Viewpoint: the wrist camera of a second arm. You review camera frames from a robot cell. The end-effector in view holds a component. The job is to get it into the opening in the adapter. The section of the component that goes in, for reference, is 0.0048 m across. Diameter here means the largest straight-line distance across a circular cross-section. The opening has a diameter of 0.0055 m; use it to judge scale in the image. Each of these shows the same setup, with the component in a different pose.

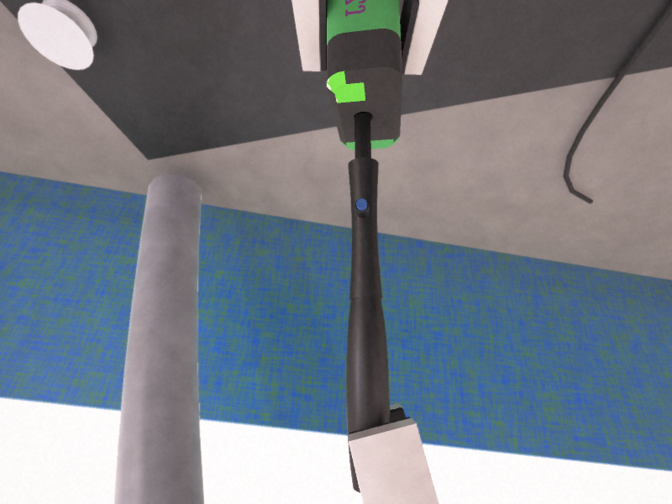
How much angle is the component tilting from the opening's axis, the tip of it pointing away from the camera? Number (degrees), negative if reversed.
0.0

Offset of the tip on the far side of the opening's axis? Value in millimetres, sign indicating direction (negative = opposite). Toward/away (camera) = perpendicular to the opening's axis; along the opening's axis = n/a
-0.2
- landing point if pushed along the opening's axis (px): (362,117)

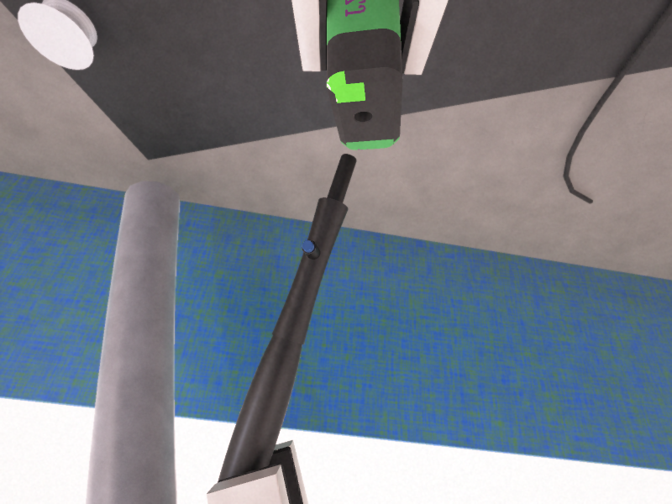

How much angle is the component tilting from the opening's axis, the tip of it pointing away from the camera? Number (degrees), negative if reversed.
1.6

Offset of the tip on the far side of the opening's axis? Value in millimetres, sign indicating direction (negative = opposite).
0.1
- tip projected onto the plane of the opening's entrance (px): (348,118)

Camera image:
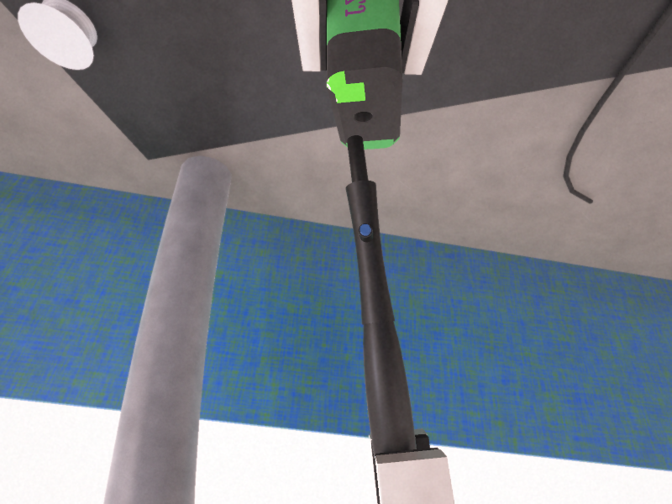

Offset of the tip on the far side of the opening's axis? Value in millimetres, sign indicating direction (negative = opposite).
0.9
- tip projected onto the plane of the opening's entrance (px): (354,119)

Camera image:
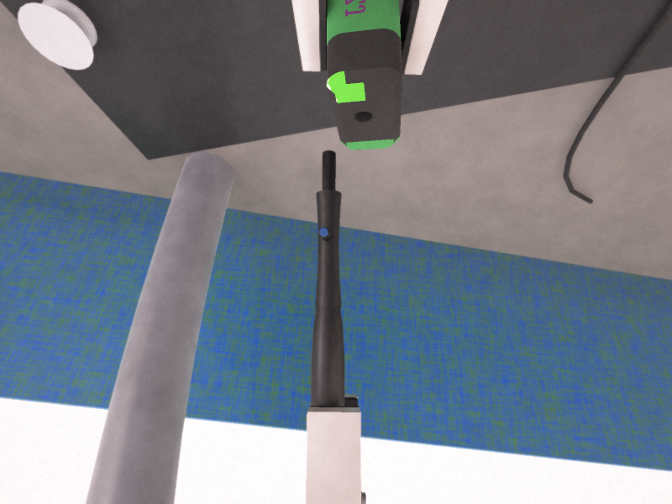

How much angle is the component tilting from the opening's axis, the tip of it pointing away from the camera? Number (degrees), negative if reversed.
-3.1

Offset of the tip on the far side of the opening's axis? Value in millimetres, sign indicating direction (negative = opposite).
21.2
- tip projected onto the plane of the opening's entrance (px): (329,152)

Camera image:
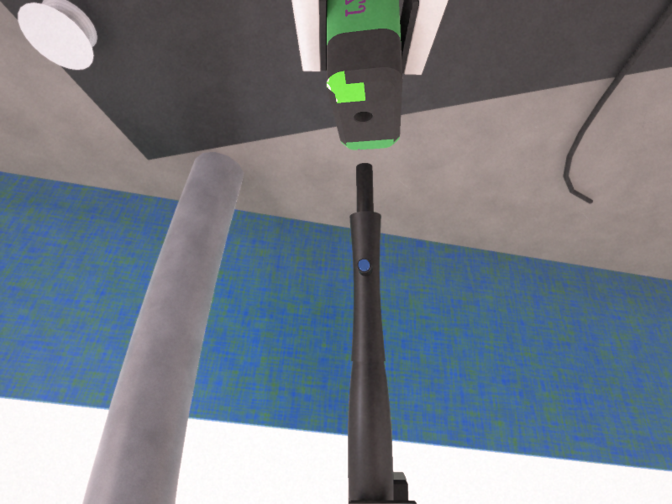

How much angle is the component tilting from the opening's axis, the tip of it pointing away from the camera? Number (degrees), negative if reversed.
0.0

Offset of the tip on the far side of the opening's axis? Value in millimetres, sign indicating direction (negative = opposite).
0.0
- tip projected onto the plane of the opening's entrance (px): (363,117)

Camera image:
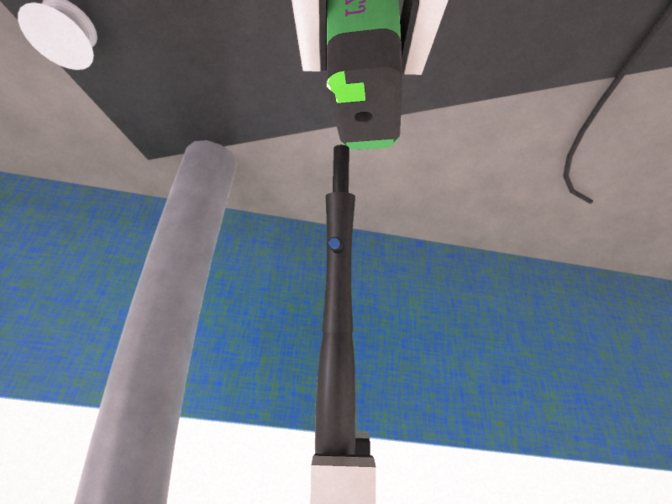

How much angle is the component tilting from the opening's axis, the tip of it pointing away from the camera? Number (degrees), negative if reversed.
-3.8

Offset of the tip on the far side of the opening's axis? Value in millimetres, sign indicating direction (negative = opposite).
2.3
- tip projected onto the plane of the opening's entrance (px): (341,122)
